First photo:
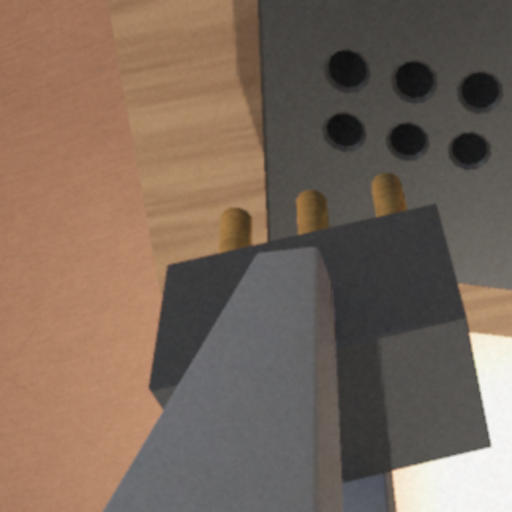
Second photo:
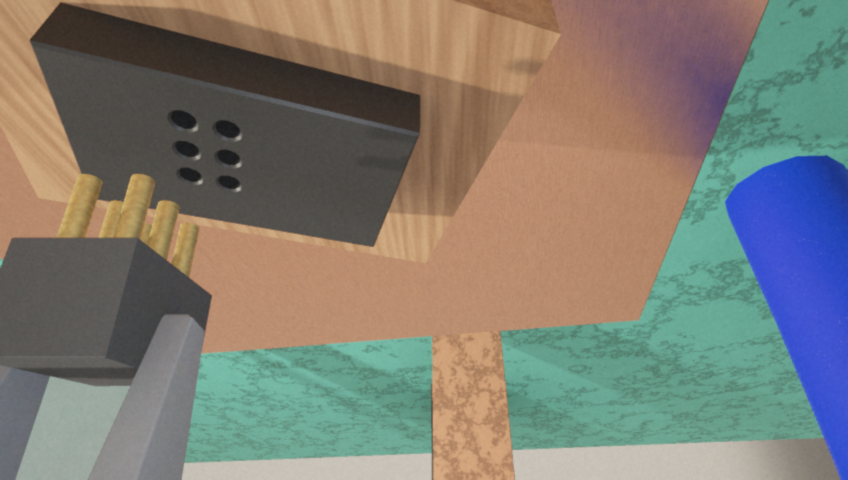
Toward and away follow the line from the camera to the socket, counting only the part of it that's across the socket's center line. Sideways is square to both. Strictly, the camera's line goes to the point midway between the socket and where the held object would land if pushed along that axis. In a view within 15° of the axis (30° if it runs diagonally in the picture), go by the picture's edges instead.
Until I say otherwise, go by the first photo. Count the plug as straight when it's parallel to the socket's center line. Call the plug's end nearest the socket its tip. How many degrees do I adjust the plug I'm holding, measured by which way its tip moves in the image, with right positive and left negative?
10°
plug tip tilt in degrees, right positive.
-10
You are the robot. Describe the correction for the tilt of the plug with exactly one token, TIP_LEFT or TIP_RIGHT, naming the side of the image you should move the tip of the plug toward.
TIP_RIGHT
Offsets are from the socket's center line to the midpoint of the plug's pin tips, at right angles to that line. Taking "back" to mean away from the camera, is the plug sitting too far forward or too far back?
too far back
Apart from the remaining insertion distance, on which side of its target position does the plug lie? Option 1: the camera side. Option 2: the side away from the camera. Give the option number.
2
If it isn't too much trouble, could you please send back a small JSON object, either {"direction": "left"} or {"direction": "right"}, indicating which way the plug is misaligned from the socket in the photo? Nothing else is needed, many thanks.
{"direction": "left"}
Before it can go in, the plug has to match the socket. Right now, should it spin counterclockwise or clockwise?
clockwise
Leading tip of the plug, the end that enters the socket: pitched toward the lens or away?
Away
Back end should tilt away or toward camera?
away
